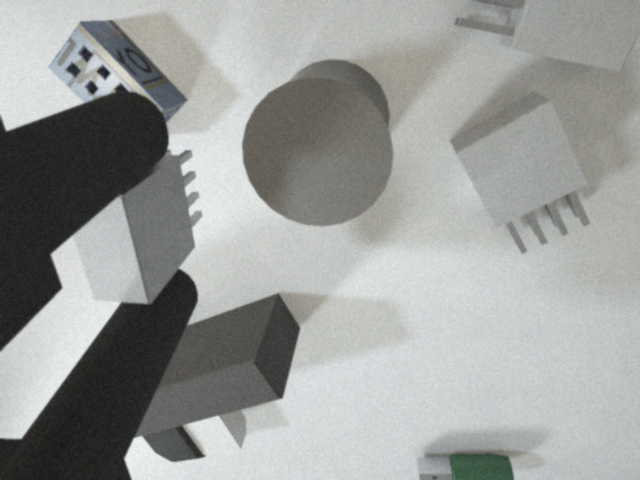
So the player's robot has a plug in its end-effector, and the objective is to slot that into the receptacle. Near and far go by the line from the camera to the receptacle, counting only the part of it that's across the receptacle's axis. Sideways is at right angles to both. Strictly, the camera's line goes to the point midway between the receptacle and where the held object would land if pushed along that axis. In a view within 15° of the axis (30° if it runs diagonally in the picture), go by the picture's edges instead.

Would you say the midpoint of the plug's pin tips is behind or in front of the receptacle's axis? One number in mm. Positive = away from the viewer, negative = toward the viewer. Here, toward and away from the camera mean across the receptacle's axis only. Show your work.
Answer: Tip at [184, 184], receptacle at [106, 89]
Gap along the axis ≈ 3.7 mm
Pushed straight in, it lands at [190, 178]
Its miss has a component of 21.3 px toward the viewer
Scale that way ≈ 3.66 px/mm
Offset = 21.3 / 3.66 = 5.8 mm
Answer: -5.8
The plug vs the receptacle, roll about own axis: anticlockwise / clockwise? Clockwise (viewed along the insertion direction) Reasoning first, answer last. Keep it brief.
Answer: Across its tip, its midline runs from [178, 149] to [189, 215]
Matched to the receptacle, that would run from [157, 157] to [209, 209]
So it's rolled about 41° clockwise
Answer: clockwise
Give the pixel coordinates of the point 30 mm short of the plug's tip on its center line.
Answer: [117, 243]
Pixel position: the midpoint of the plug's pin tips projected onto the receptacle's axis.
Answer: [97, 91]
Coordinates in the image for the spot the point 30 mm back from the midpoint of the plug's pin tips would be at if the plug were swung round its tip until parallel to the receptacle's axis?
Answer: [117, 243]
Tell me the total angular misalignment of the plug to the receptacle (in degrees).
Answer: 0 degrees
